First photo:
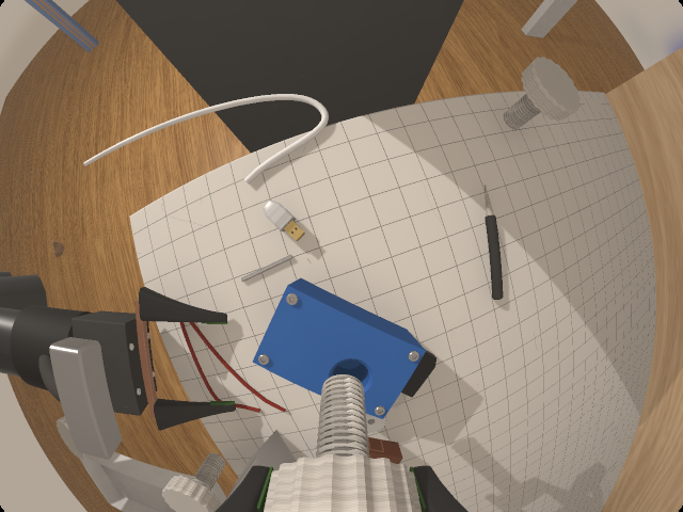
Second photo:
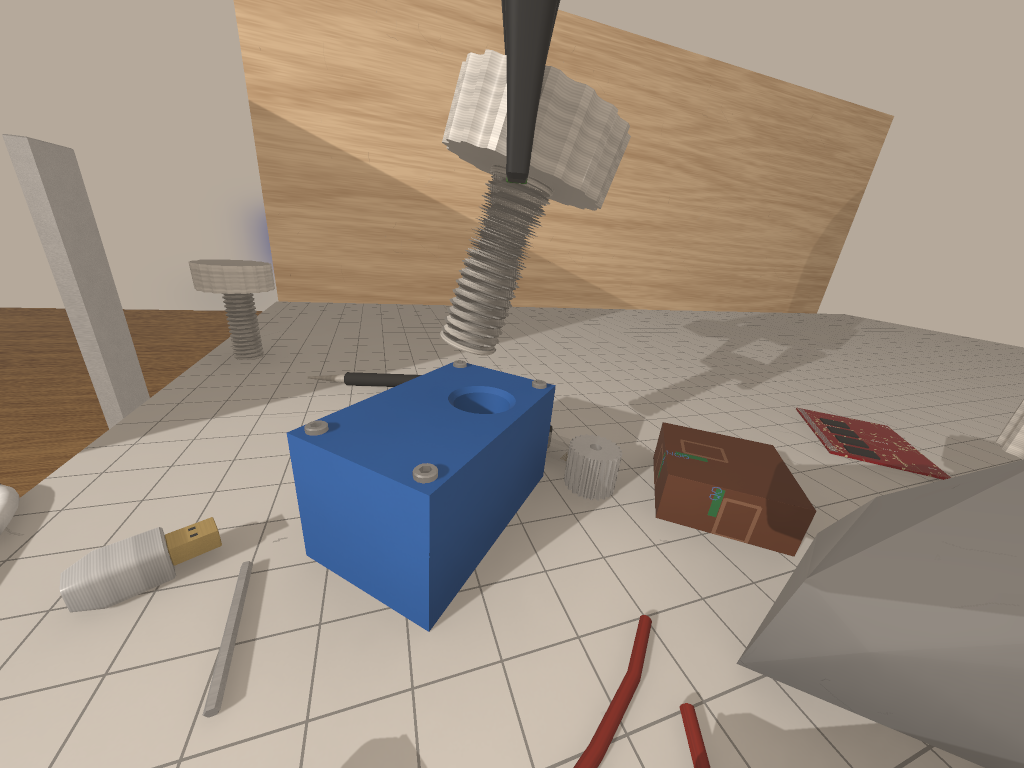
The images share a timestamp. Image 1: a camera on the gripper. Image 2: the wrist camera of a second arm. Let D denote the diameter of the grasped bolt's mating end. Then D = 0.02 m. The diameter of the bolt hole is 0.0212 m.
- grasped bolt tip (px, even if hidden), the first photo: [342, 388]
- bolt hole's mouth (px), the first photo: [350, 378]
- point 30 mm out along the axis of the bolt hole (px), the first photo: [352, 406]
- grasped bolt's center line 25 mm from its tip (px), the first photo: [342, 428]
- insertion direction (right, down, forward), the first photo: [0.00, 0.00, 1.00]
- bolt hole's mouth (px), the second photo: [482, 398]
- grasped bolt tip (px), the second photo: [467, 343]
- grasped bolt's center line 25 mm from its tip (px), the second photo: [491, 271]
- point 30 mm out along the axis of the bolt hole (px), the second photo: [487, 319]
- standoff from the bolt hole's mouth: 22 mm
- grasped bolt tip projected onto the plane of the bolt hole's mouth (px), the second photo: [465, 402]
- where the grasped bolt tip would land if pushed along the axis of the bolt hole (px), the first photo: [342, 369]
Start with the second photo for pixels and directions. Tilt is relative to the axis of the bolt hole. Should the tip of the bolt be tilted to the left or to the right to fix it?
The tip should be tilted to the right.
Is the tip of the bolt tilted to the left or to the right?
The tip is tilted to the left.
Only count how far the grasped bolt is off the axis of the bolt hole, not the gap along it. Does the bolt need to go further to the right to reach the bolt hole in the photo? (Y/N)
Y
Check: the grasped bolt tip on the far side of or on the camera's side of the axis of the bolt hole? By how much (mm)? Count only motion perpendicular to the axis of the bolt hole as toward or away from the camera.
4 mm to the camera's side
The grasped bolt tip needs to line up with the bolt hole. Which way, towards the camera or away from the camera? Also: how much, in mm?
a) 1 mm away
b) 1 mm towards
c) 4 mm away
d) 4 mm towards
c
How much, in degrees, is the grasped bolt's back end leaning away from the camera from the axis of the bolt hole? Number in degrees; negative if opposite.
-1
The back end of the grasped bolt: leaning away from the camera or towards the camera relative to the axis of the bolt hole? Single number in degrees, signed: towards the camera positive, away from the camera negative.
1
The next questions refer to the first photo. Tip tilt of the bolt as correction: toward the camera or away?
As correction, the tip should be tilted 16° away from the camera.
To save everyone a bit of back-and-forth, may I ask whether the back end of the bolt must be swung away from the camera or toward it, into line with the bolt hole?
Toward
